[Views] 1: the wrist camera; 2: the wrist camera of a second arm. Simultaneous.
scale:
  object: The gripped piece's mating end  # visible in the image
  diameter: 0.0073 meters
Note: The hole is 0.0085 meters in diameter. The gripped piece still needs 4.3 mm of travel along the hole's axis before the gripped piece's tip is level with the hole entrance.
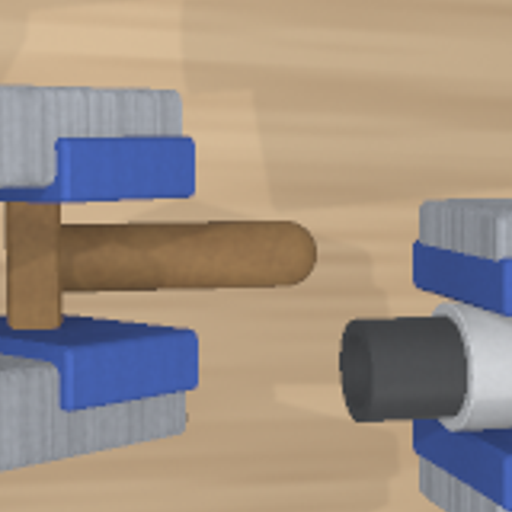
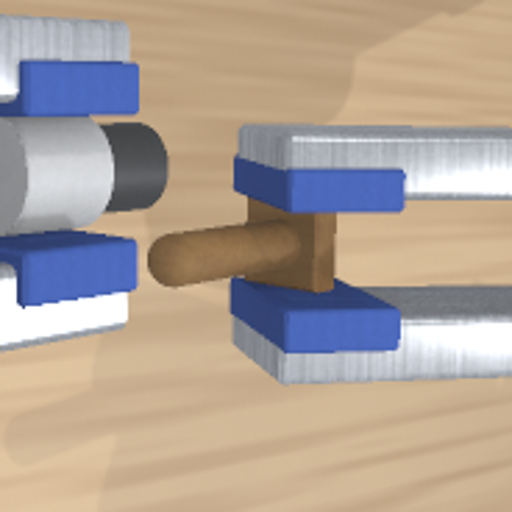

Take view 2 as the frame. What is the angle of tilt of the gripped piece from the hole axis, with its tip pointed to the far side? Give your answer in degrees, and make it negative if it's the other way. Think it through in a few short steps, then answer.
Tip at (156, 263)
30 mm back along its center line: (286, 242)
If it were straight, that would be at (297, 243)
The difference has a component of 10.0 px to the far side
At about 5.18 px/mm, that's 10.0 / 5.18 = 1.9 mm
Its tail end leans asin(1.9 / 30) = 4° that way, so its tip points to the near side
=> -4

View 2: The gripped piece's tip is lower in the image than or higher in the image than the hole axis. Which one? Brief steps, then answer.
Tip at (156, 263), hole at (137, 166)
Gap along the axis ≈ 4.3 mm
Pushed straight in, it lands at (132, 266)
Its miss has a component of 99.2 px toward the bottom of the picture
Scale that way ≈ 7.7 px/mm
Offset = 99.2 / 7.7 = 12.9 mm
=> lower

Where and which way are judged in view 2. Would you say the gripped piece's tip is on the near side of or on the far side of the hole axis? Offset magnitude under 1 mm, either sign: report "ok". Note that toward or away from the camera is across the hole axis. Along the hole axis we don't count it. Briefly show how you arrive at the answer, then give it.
View 2: tip at (156, 263), hole at (137, 166)
View 1: tip at (315, 252), hole at (355, 370)
Let g be the gap along the axis, d the offset away from view 2's camera, and s the offset downward in view 2
s ≈ 12.9 mm
In view 2 it looks 1.7 mm out along the axis: 0.72 g - 0.69 d + 0.04 s = 1.7
In view 1 it looks 3.5 mm out along the axis: 0.95 g + 0.3 d - 0.11 s = 3.5
Solving: g = 4.3 mm, d = 2.8 mm
=> far side
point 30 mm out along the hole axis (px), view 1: (85, 384)
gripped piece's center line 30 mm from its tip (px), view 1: (41, 259)
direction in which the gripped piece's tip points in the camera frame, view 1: [0.99, -0.02, 0.14]
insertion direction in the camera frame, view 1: [0.98, -0.02, 0.21]
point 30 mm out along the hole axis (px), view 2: (283, 157)
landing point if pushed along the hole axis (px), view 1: (353, 251)

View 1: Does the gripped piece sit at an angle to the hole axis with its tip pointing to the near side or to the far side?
near side

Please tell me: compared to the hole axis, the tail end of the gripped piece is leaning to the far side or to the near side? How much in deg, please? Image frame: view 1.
far side, 4°
